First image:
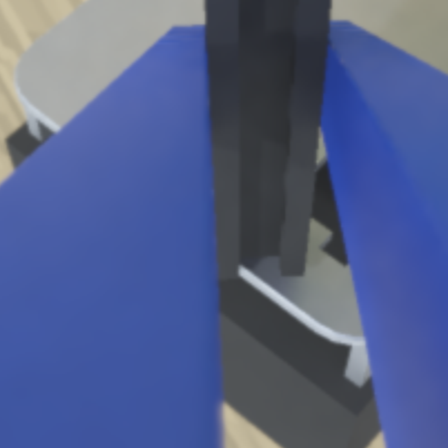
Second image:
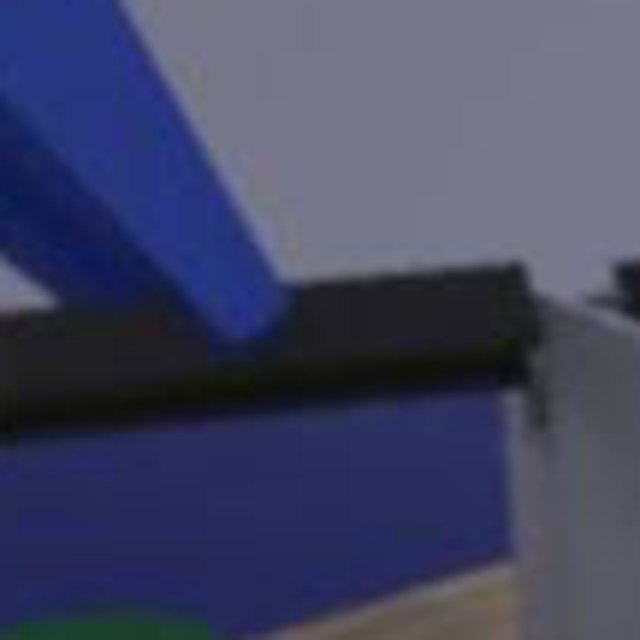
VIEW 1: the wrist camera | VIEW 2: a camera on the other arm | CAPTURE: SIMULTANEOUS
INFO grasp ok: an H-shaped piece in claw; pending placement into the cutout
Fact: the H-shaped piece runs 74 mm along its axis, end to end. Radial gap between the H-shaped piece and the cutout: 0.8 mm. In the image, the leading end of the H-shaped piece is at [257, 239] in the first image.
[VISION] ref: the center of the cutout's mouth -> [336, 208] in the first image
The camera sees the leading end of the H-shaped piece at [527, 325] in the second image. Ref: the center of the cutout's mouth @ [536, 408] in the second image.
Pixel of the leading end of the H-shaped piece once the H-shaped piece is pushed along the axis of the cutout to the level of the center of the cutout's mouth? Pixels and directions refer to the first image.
[257, 245]

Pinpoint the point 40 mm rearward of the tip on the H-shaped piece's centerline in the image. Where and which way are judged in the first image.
[262, 52]

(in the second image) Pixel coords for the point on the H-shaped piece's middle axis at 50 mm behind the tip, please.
[149, 363]

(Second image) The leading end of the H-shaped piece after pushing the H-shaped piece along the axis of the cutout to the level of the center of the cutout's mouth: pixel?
[540, 323]

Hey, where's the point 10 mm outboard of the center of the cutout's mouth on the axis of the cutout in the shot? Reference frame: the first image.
[342, 169]

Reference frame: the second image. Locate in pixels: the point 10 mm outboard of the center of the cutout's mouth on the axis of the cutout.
[464, 415]

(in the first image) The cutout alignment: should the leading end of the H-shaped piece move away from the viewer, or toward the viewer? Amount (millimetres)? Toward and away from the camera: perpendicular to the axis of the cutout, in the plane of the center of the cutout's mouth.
Away, 7.5 mm

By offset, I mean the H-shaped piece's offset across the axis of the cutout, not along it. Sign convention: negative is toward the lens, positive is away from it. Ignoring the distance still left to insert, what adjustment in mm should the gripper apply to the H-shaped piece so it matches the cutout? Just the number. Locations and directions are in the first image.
7.5

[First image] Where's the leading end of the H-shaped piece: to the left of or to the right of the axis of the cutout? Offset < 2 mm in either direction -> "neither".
Left

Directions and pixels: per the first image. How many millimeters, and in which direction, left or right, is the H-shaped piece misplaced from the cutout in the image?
10.6 mm, left

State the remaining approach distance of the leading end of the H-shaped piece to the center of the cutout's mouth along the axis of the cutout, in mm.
1.8 mm

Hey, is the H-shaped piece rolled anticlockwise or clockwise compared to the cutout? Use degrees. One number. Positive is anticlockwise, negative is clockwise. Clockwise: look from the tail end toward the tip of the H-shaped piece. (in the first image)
43

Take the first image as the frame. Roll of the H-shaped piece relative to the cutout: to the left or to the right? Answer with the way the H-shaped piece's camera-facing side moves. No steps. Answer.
Right
